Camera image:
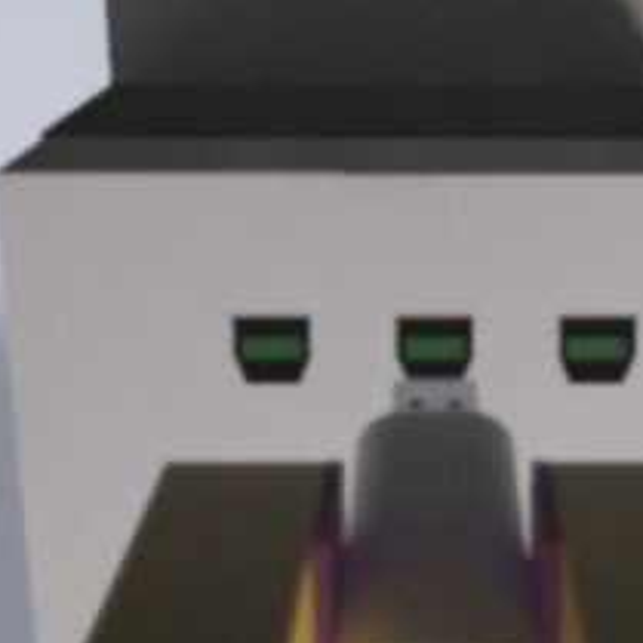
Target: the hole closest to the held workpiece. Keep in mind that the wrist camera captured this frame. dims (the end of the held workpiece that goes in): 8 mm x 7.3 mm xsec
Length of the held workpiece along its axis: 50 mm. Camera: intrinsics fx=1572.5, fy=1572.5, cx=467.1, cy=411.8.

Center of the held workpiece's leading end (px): (434,413)
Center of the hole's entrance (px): (434,350)
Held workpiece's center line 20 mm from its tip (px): (436,511)
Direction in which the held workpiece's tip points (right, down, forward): [-0.02, -0.42, 0.90]
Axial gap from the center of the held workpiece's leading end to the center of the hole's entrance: 0.0186 m
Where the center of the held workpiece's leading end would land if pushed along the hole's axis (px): (435,356)
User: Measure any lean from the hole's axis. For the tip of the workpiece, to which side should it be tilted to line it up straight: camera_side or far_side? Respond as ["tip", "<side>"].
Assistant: ["tip", "far_side"]
